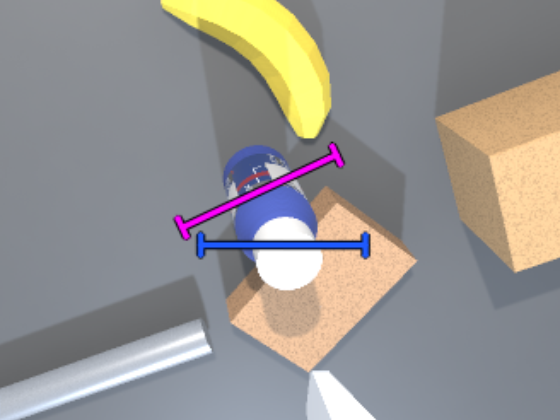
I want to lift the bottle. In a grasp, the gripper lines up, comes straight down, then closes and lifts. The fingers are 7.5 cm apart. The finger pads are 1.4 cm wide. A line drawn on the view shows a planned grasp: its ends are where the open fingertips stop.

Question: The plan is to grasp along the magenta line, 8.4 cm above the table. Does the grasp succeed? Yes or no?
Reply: No
